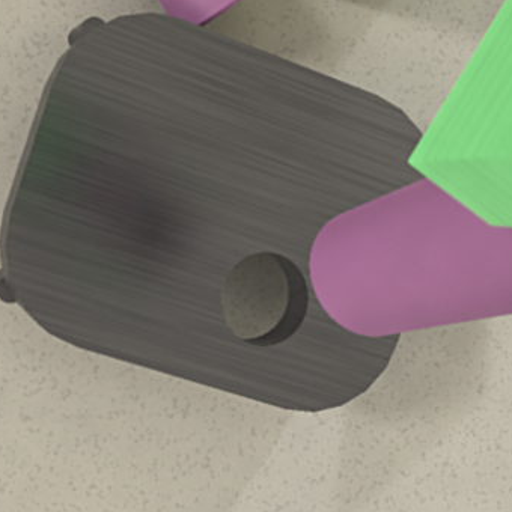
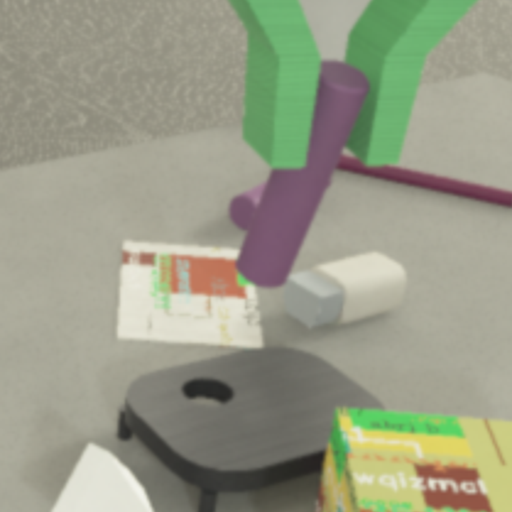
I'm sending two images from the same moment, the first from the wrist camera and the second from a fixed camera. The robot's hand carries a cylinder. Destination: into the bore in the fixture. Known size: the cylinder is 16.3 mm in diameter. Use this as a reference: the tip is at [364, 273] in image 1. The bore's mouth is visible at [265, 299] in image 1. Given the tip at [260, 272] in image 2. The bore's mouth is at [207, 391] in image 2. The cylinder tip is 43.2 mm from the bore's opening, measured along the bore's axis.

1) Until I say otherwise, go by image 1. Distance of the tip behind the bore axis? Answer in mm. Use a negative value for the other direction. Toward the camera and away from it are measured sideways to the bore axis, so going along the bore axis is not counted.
-8.1
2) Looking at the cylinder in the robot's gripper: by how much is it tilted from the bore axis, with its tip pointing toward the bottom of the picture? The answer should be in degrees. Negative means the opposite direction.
14
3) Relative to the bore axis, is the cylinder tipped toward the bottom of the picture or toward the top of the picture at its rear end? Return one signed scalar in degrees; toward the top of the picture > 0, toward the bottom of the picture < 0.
14
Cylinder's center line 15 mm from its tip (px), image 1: [433, 253]
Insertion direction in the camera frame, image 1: [-0.23, 0.01, 0.97]
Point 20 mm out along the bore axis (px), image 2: [214, 336]
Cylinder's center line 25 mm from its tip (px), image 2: [288, 203]
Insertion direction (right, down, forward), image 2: [-0.05, 0.85, 0.52]
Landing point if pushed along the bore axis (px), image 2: [242, 395]
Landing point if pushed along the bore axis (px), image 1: [233, 248]
